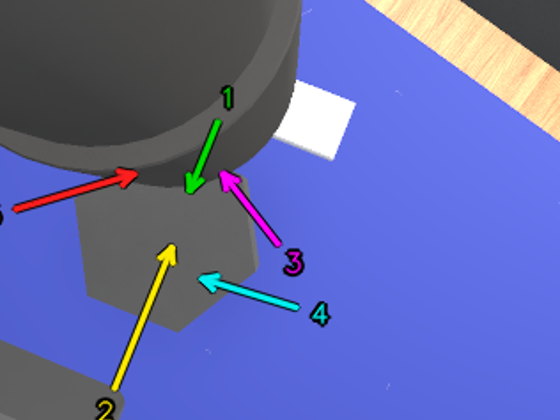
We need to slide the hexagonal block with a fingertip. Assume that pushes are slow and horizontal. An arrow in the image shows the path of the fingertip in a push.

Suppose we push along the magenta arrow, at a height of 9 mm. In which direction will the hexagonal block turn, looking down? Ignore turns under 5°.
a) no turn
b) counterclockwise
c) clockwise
b
